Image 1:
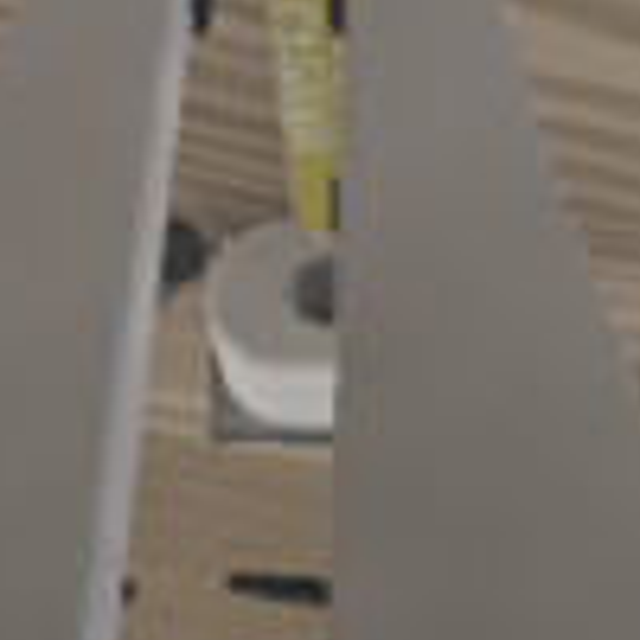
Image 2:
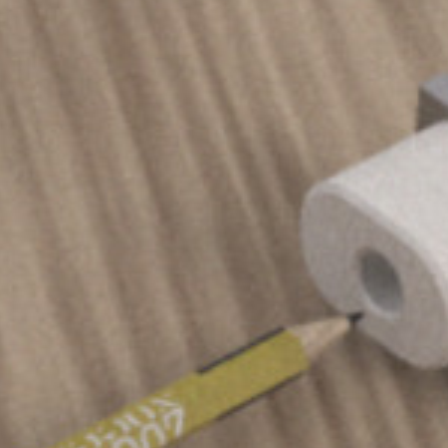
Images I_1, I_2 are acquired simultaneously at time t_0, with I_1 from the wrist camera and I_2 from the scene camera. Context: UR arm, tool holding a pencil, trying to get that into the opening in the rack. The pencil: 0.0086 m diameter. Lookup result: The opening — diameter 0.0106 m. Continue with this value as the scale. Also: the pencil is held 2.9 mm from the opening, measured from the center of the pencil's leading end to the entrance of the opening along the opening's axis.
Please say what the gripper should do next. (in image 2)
Shift the pencil 3 mm toward the top of the picture and 3 mm nearer to the camera. Then guide it straight in.
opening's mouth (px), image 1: x=327, y=288
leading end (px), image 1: x=327, y=251
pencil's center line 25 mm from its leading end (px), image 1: x=321, y=173
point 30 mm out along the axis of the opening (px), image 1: x=320, y=198
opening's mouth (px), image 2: x=377, y=283
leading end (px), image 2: x=362, y=314
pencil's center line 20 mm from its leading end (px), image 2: x=263, y=366
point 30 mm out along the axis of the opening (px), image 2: x=228, y=362
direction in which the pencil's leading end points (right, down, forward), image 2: [0.80, -0.44, 0.42]
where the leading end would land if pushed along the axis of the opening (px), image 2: x=376, y=306
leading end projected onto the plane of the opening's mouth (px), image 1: x=328, y=259
